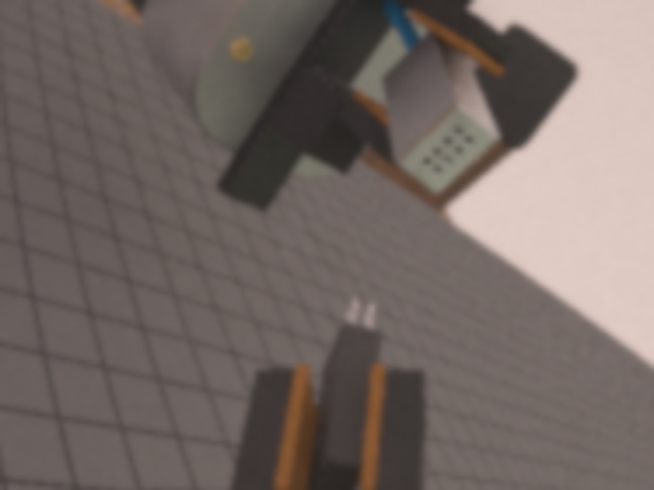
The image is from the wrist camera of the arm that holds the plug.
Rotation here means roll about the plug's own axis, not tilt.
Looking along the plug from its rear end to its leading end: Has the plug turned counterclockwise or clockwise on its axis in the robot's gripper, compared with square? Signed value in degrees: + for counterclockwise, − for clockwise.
-23
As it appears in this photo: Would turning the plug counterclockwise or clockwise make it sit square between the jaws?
counterclockwise
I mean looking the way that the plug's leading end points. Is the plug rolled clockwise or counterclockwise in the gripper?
clockwise
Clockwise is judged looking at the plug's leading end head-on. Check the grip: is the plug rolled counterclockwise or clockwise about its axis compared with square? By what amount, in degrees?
counterclockwise, 23°
